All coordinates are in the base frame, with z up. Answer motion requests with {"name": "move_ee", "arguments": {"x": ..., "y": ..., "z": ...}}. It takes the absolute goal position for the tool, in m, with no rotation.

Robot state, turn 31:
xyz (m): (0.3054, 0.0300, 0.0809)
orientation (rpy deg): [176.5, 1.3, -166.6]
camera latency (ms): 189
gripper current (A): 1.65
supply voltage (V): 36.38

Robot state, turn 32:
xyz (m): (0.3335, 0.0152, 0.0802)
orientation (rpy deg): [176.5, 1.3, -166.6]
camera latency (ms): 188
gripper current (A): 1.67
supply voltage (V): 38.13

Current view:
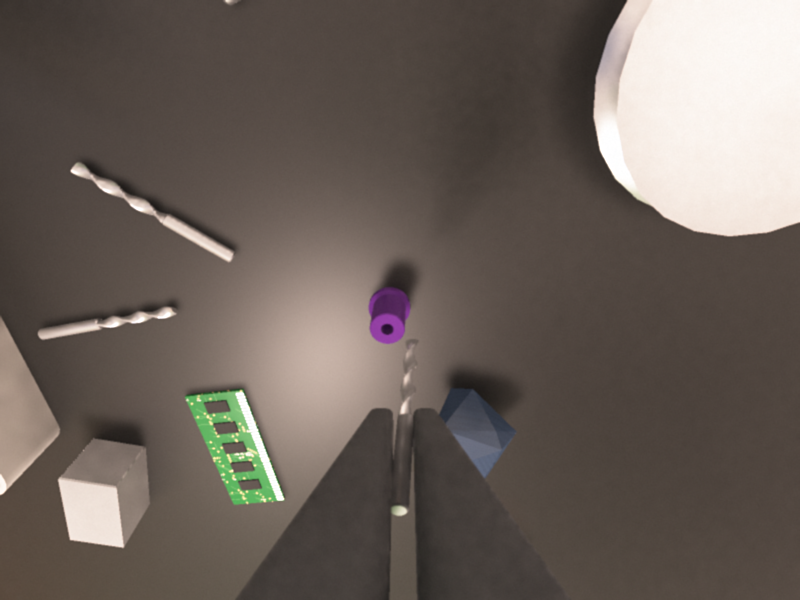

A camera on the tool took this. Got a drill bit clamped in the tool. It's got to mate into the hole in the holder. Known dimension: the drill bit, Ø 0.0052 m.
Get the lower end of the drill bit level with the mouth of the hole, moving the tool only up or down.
{"name": "move_ee", "arguments": {"x": 0.3335, "y": 0.0152, "z": 0.0610}}
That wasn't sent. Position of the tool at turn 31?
(0.3054, 0.0300, 0.0809)
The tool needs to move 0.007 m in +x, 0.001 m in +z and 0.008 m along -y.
{"name": "move_ee", "arguments": {"x": 0.3405, "y": 0.0072, "z": 0.0812}}
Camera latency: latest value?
188 ms
